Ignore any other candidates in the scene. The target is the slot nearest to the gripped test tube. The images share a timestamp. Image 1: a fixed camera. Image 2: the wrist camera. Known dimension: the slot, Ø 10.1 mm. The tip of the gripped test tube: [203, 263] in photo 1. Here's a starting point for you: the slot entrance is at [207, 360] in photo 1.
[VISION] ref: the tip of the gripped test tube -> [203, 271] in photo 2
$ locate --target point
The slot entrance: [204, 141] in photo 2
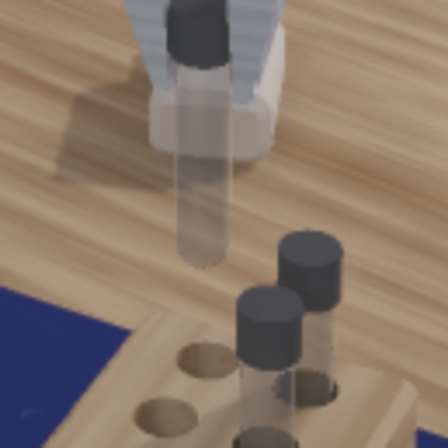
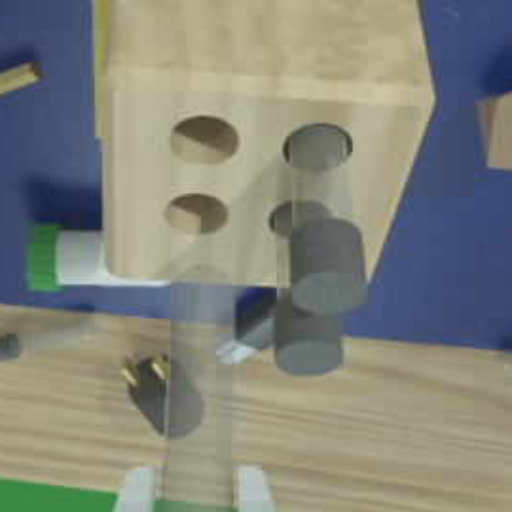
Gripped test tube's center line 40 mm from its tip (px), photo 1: [203, 34]
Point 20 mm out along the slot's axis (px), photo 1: [209, 251]
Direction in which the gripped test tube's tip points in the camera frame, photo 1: [0.05, 0.92, 0.40]
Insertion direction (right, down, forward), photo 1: [0.03, 0.92, 0.39]
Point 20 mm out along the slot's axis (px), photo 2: [202, 252]
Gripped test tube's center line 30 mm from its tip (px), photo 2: [197, 483]
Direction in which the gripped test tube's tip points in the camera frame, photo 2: [0.02, -0.81, 0.58]
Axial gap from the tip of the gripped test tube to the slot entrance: 20.3 mm
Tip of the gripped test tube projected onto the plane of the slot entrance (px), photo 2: [205, 159]
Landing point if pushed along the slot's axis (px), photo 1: [201, 374]
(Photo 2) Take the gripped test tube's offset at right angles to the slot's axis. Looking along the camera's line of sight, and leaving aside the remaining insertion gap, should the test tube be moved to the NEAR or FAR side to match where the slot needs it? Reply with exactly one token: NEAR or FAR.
NEAR
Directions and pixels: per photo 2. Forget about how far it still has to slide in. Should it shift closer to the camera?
Yes
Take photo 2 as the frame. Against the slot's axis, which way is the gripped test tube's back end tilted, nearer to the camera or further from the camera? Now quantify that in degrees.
Further, 1°
